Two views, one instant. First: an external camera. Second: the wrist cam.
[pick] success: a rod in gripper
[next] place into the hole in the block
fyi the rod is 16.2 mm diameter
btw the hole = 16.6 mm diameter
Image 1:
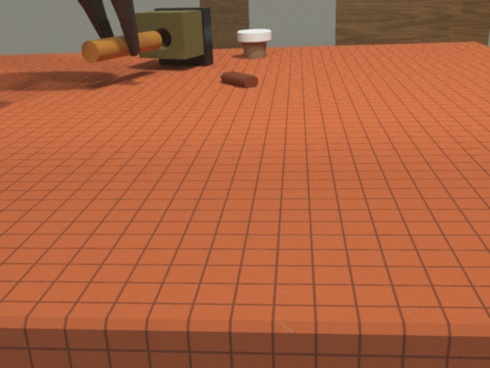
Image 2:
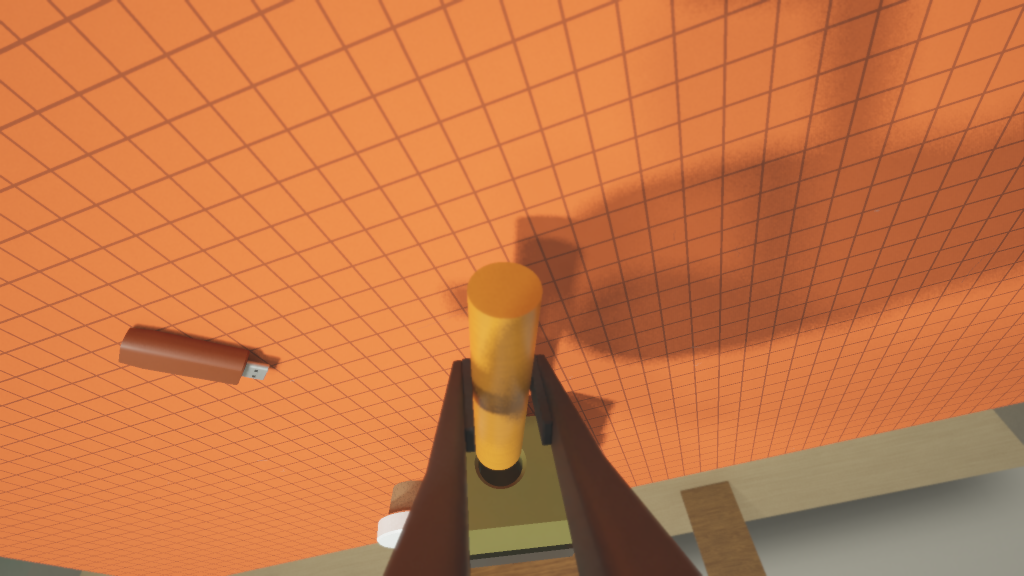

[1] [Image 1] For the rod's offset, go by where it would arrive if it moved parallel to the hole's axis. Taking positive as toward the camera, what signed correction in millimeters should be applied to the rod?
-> -1 mm
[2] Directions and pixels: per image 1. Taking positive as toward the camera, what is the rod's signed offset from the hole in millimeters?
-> +1 mm
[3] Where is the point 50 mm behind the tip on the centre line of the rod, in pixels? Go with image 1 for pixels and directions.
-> (118, 46)
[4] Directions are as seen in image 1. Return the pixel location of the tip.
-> (154, 40)
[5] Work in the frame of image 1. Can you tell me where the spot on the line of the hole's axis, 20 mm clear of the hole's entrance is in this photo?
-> (149, 41)
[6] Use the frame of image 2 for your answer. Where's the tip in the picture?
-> (498, 446)
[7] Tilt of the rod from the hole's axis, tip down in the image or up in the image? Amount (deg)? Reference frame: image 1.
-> down, 1 degree
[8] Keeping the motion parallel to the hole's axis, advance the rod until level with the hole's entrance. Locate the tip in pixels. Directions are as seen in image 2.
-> (498, 462)
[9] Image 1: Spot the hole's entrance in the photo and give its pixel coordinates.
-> (162, 38)
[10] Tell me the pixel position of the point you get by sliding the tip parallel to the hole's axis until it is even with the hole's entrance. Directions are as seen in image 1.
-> (163, 38)
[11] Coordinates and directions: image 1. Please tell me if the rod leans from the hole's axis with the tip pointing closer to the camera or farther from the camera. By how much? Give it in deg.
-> 0 degrees
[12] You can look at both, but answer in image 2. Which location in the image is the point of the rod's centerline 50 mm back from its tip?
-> (501, 372)
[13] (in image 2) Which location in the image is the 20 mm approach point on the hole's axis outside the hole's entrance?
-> (501, 439)
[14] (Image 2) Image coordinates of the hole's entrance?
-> (500, 462)
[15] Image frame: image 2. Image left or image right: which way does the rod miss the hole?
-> Image left
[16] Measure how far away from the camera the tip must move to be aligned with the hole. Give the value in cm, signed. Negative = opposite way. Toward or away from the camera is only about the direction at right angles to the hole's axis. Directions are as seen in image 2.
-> 0.0
